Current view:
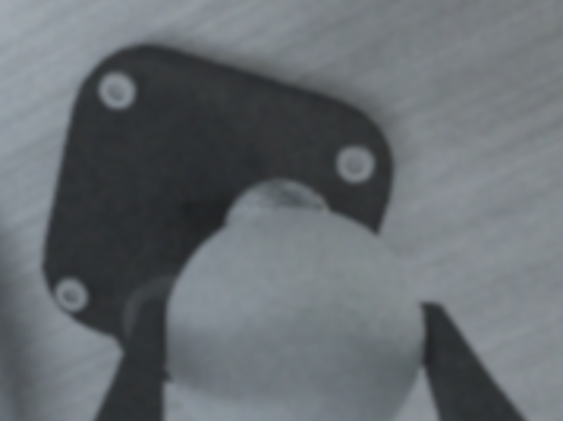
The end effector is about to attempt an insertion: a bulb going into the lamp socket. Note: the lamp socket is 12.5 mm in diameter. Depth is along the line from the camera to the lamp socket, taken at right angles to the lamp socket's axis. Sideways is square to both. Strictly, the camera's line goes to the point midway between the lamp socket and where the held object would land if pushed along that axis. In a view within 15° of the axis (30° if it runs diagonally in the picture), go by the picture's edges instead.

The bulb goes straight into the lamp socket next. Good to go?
Not yet. Tilt the bulb's tail end 11 degrees left and 5 degrees to the far side, pivoting on its leading end. Move the bulb 6.3 mm left and 17.2 mm to the far side. Then slide it straight in.
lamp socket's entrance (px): (175, 325)
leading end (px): (277, 228)
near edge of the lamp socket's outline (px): (194, 281)
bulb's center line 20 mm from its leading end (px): (289, 307)
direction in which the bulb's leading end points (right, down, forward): [-0.01, -0.49, 0.87]
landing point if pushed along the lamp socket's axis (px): (279, 224)
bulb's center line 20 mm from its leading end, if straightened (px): (246, 308)
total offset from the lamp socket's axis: 18.3 mm
